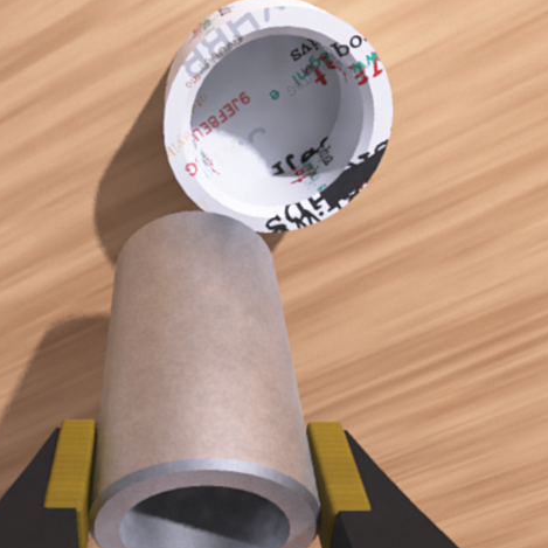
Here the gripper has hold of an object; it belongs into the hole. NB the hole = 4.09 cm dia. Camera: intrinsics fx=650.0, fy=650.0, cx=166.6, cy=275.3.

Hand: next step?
Tilt the object's rear end 3° right and 12° towards the camera, pivoting on its tip. Move the object 28 mm right and 29 mm towards the camera. Then slide it straight in.
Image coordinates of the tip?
[194, 277]
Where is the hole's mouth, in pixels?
[277, 128]
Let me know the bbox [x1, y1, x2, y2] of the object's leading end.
[115, 211, 274, 333]
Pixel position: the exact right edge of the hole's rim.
[365, 104]
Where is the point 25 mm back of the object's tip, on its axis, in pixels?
[197, 350]
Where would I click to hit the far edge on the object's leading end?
[212, 331]
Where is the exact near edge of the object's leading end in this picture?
[173, 213]
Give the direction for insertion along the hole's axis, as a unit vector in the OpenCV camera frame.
[0.00, -0.46, 0.89]
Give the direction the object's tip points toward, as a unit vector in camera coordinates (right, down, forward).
[0.01, -0.64, 0.77]
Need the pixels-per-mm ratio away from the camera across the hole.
4.2
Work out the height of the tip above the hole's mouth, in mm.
8
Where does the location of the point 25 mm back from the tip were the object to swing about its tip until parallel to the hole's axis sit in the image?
[198, 331]
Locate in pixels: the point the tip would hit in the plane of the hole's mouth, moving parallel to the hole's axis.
[193, 263]
